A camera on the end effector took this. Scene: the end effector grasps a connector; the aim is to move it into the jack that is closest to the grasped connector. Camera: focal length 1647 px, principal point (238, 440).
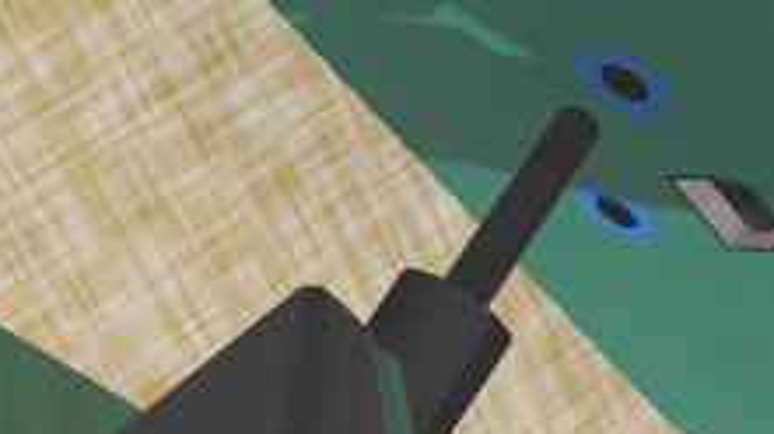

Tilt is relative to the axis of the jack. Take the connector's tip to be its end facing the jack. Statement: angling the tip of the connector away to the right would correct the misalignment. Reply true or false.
true
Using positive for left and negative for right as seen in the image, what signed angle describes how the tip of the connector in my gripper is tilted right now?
2°
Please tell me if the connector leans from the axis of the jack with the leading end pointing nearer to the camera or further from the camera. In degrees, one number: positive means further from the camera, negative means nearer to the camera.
-2
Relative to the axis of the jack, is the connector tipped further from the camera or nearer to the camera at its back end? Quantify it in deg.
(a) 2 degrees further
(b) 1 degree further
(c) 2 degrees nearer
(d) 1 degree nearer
a
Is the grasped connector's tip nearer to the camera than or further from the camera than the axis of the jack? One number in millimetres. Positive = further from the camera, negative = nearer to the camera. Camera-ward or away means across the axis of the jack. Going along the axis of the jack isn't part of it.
1.7
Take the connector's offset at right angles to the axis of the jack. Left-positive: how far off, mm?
1.0 mm
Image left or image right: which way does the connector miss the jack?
Image left
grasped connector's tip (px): (583, 117)
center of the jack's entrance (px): (624, 82)
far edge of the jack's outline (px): (616, 93)
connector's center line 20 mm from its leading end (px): (441, 329)
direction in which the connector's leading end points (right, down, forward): [0.56, -0.82, 0.14]
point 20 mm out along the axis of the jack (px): (477, 287)
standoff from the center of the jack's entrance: 3.4 mm
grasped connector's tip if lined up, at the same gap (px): (599, 116)
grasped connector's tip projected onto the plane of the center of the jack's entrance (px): (607, 84)
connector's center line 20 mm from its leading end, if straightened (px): (436, 322)
